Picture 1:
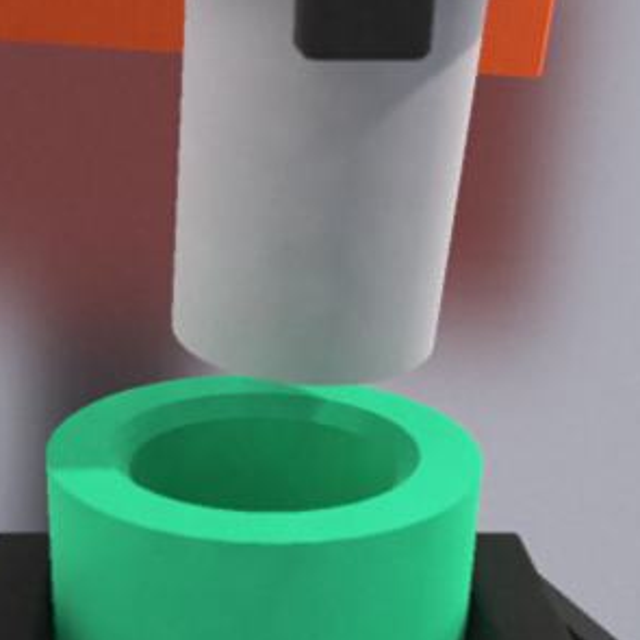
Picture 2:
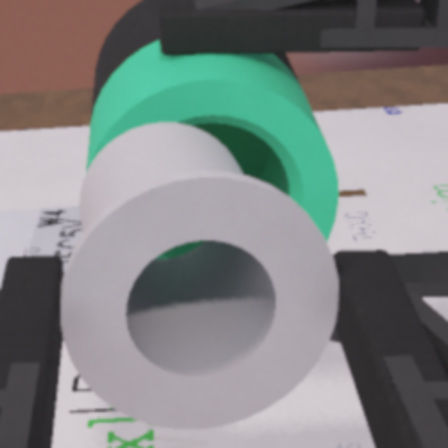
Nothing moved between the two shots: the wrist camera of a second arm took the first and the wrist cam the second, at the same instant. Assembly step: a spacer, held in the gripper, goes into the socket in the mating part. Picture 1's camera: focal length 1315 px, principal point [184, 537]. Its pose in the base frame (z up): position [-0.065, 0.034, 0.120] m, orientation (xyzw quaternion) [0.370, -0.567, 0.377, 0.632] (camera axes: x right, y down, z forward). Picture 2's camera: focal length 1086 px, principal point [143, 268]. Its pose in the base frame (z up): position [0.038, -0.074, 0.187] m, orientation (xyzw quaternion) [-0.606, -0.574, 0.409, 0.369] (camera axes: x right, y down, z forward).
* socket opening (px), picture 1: [262, 446]
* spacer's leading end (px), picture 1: [302, 329]
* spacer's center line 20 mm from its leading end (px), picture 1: [326, 88]
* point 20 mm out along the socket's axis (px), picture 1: [269, 203]
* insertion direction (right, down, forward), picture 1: [0.00, 0.90, 0.44]
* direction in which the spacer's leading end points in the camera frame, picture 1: [-0.04, 0.85, 0.53]
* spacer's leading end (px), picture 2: [162, 203]
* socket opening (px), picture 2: [211, 202]
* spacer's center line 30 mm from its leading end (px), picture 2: [199, 303]
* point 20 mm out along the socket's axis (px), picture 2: [222, 268]
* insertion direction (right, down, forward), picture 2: [-0.01, -0.46, 0.89]
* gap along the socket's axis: 8 mm
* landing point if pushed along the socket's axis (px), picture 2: [161, 180]
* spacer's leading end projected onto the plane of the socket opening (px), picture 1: [298, 415]
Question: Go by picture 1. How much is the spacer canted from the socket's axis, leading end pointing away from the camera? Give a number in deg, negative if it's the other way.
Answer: 6
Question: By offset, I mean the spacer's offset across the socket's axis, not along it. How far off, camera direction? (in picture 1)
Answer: 7 mm too far from the camera.
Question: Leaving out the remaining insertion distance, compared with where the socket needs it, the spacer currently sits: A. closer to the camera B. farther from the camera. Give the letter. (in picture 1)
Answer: B
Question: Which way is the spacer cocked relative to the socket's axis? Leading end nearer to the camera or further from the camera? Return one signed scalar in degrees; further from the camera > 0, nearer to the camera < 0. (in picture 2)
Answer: 2
